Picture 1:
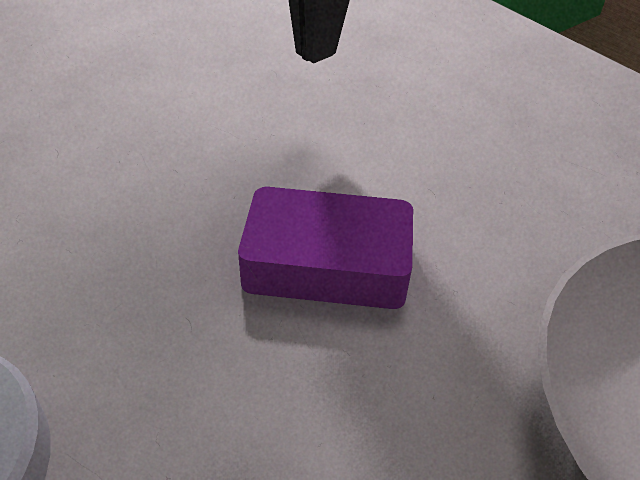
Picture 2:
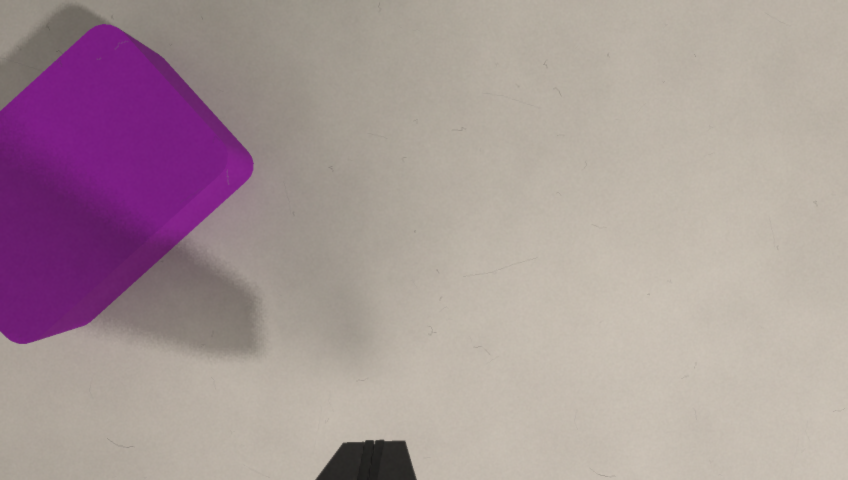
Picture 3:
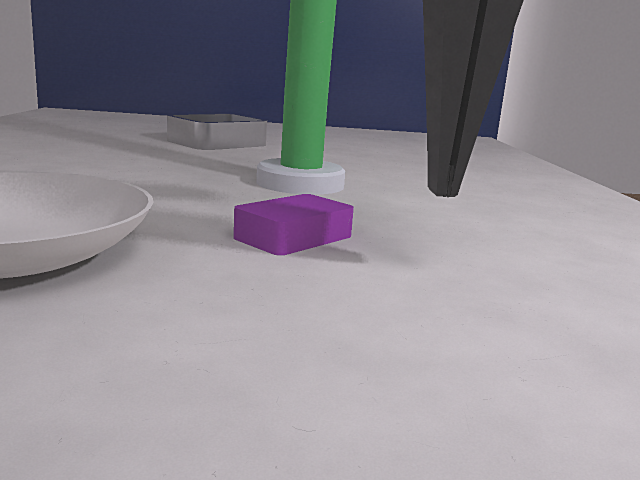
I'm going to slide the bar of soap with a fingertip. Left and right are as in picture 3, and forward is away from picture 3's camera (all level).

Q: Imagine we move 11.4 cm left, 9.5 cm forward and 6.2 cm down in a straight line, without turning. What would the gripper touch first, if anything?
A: The bar of soap
